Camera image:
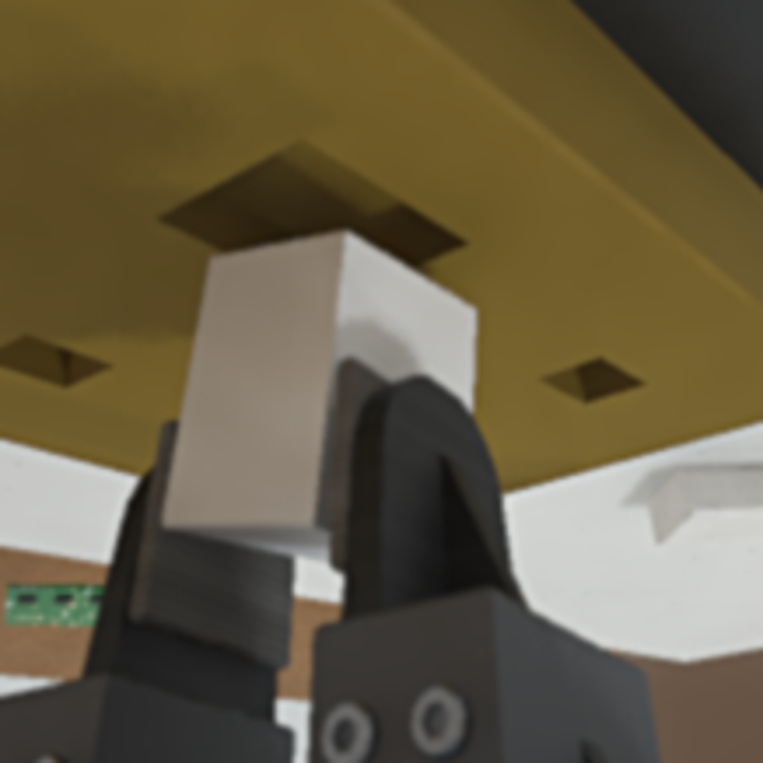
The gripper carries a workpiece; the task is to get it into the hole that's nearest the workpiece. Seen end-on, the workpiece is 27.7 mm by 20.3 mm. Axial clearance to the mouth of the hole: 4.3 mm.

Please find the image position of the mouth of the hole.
(318, 231)

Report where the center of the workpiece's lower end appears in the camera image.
(348, 282)

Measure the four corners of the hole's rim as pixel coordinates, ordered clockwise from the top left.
(154, 218), (301, 138), (470, 243), (330, 304)

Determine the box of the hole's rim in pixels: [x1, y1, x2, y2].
[154, 138, 470, 304]

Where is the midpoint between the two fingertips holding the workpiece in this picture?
(317, 428)

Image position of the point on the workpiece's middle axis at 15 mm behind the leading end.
(334, 407)

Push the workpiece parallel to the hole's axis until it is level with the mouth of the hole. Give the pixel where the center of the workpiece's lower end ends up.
(347, 252)

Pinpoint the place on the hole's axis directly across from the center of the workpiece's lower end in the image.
(318, 263)

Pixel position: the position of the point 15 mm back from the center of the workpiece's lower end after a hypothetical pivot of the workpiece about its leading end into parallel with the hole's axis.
(351, 402)

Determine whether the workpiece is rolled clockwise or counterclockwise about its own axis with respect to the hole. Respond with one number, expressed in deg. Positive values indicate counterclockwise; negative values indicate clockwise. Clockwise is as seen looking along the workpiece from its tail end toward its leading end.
-5

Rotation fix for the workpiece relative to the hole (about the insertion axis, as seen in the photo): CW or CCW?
CCW

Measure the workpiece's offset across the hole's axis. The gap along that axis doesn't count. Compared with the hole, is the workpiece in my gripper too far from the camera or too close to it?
It's too far from the camera.

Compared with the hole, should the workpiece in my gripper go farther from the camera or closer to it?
It should go closer to the camera.

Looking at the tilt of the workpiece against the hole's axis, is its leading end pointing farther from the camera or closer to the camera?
closer

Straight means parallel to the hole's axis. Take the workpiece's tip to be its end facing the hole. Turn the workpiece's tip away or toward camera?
away

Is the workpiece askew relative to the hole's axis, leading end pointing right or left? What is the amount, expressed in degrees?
7° right

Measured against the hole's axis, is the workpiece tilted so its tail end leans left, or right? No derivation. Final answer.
left

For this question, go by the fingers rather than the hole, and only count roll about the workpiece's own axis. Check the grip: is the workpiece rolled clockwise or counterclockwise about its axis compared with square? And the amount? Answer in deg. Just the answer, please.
0°

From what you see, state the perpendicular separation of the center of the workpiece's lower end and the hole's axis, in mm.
6
